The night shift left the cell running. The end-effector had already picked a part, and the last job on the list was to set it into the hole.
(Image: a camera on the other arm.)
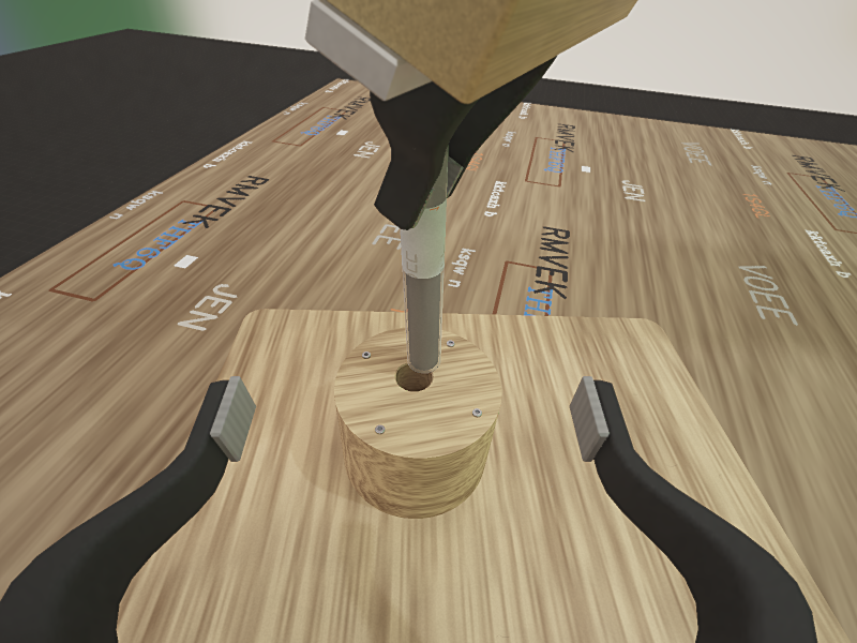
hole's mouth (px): [414, 376]
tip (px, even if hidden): [424, 361]
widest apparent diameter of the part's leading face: 30 px
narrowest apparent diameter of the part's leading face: 24 px
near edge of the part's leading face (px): [423, 373]
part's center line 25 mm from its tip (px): [423, 323]
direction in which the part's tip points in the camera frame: [0.00, 0.69, 0.73]
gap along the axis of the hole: 6 mm
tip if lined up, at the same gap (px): [414, 367]
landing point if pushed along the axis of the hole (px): [423, 369]
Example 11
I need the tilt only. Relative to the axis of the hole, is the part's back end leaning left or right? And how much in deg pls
3° left
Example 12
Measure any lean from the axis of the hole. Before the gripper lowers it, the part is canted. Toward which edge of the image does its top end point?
Left
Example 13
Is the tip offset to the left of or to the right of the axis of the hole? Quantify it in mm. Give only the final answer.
4 mm right
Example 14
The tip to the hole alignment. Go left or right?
left
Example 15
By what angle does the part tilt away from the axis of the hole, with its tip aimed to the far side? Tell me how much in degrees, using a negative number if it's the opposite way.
5
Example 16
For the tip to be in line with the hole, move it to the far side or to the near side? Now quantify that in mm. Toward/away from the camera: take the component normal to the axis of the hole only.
4 mm to the near side
